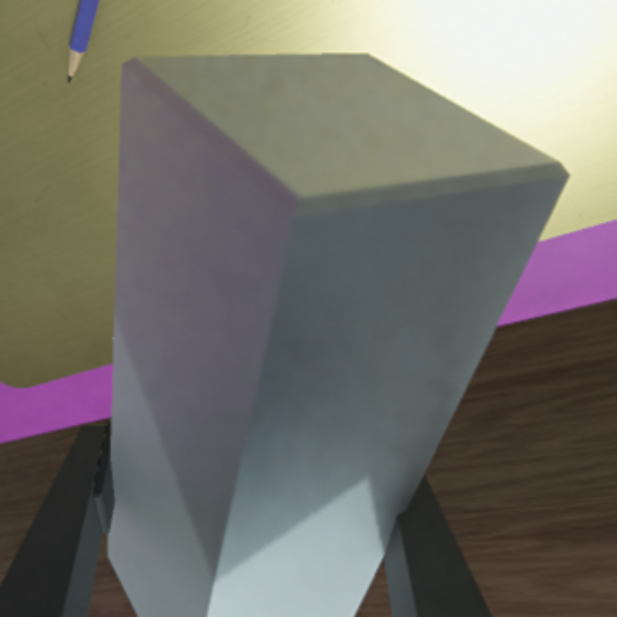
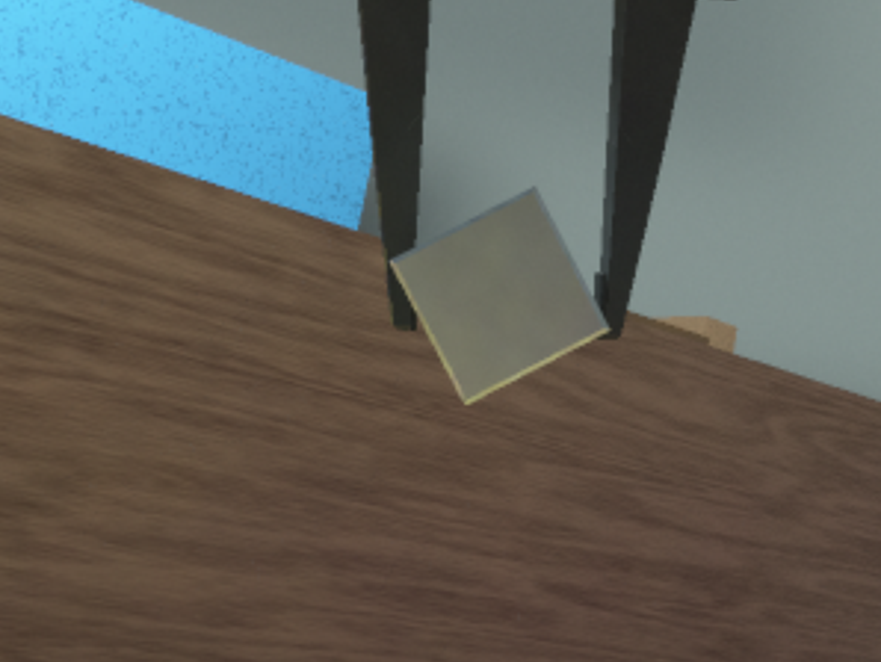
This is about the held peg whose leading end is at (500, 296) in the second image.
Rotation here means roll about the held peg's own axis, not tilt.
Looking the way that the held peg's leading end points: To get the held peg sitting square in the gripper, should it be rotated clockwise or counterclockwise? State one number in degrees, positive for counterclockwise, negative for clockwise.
31.0

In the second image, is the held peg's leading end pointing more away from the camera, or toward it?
toward
